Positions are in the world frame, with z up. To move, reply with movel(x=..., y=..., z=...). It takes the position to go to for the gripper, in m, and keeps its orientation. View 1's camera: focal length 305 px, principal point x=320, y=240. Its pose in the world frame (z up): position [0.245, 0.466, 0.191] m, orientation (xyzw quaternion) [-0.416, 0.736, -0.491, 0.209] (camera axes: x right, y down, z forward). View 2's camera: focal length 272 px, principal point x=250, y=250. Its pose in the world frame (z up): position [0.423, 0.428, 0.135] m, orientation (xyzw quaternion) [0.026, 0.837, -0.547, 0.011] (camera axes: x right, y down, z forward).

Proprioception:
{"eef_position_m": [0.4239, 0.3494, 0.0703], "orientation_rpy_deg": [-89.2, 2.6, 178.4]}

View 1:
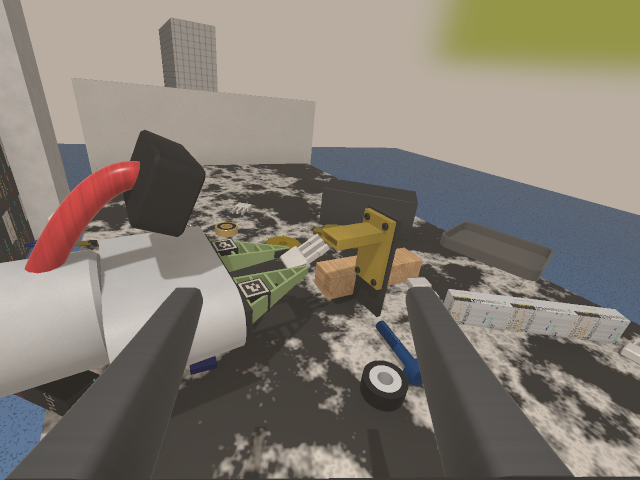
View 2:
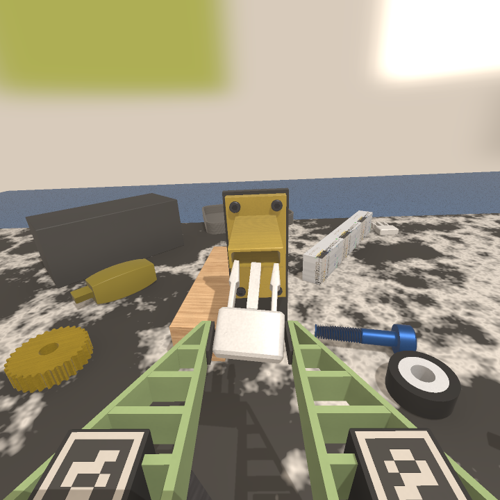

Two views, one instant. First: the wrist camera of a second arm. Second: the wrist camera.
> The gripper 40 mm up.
movel(x=0.4239, y=0.3494, z=0.1103)
